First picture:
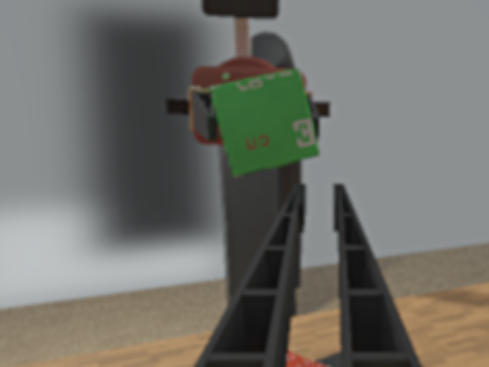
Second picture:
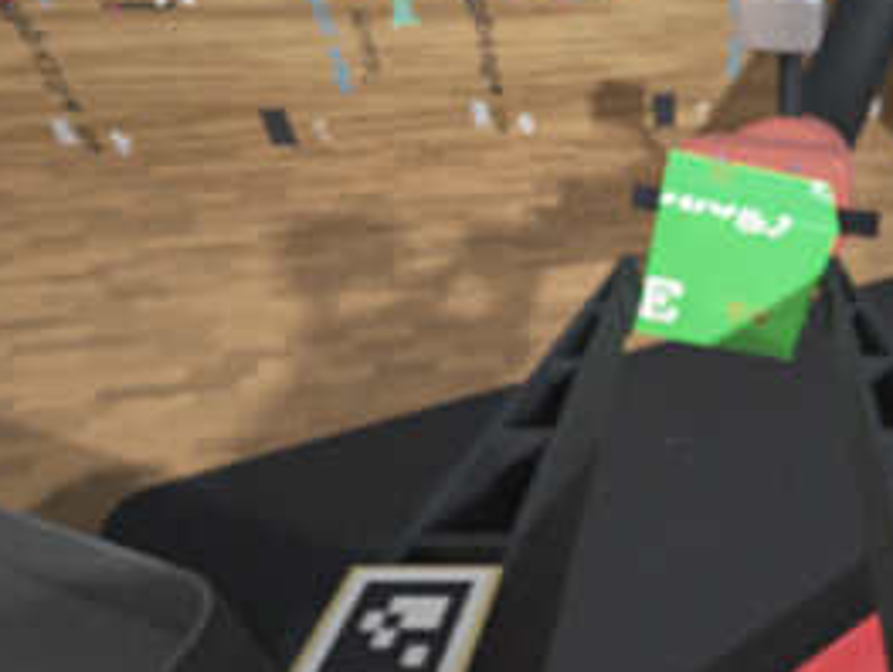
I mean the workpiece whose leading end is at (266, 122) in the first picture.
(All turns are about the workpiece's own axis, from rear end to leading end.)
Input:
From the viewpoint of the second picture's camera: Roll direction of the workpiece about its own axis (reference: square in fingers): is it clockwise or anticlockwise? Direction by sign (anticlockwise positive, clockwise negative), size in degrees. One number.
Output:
-14

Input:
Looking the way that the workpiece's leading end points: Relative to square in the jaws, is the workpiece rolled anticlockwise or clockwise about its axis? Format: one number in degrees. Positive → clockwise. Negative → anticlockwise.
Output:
14

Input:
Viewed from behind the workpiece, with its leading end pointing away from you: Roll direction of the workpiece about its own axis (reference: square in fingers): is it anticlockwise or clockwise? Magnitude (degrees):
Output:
14 degrees clockwise

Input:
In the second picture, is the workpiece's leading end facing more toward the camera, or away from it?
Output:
away

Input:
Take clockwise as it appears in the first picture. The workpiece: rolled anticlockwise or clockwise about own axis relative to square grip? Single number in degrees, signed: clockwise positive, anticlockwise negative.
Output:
-14
